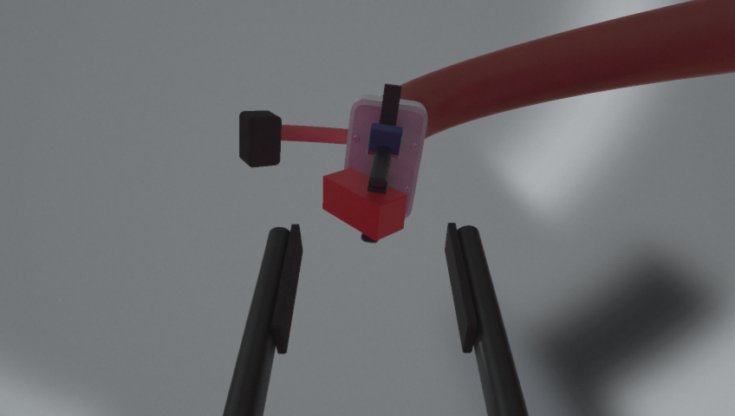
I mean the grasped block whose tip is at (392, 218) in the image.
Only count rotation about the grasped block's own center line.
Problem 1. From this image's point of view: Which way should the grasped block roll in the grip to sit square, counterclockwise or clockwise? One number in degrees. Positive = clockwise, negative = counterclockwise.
5
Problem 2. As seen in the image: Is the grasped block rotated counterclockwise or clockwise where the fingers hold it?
counterclockwise
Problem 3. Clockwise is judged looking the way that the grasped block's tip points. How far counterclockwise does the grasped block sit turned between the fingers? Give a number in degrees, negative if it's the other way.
-5
